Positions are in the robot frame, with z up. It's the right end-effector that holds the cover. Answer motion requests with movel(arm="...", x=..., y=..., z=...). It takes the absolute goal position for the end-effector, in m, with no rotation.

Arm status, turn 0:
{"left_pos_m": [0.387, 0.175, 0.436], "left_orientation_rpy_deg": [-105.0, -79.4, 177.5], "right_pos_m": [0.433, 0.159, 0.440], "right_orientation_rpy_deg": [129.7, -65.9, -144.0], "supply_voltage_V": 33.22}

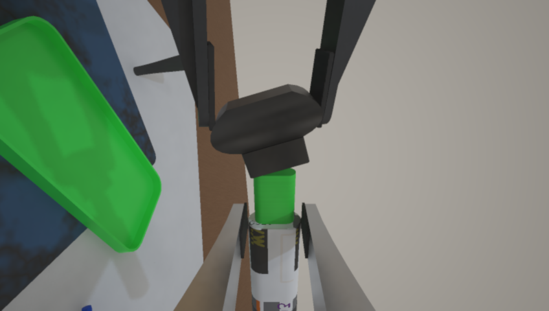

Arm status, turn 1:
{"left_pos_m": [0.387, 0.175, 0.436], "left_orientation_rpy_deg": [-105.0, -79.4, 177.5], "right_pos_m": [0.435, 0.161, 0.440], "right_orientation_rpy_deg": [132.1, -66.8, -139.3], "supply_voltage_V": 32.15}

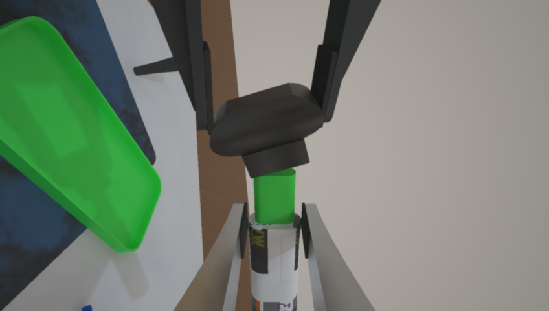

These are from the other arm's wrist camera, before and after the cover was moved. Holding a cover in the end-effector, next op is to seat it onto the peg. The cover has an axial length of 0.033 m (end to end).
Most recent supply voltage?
32.15 V
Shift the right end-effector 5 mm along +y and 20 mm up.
movel(arm="right", x=0.435, y=0.166, z=0.460)
